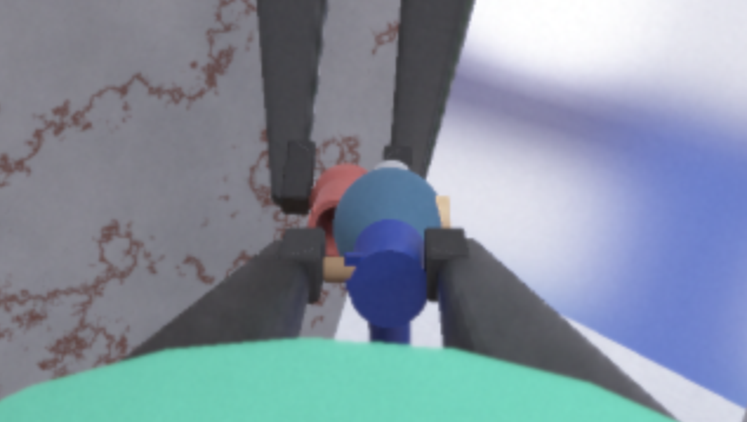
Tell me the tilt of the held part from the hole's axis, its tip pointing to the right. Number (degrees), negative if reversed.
-1
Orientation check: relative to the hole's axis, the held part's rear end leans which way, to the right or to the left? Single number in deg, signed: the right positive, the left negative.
1
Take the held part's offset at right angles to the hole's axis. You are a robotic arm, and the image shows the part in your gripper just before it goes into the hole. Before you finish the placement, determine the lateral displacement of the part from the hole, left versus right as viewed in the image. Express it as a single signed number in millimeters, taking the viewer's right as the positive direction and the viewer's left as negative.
+11.0 mm
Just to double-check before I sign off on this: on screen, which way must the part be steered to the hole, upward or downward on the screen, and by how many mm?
Downward, 10.1 mm
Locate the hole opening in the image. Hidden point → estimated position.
(337, 228)
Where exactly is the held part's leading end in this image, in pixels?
(391, 181)
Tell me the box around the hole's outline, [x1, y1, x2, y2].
[315, 206, 360, 250]
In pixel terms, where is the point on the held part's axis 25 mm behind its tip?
(390, 210)
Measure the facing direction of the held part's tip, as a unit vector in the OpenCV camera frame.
[0.02, -0.21, 0.98]
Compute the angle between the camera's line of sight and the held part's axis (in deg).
12
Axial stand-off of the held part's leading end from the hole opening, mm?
0.7 mm
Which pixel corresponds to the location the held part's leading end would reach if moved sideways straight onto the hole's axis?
(337, 229)
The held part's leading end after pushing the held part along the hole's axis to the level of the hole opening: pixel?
(391, 180)
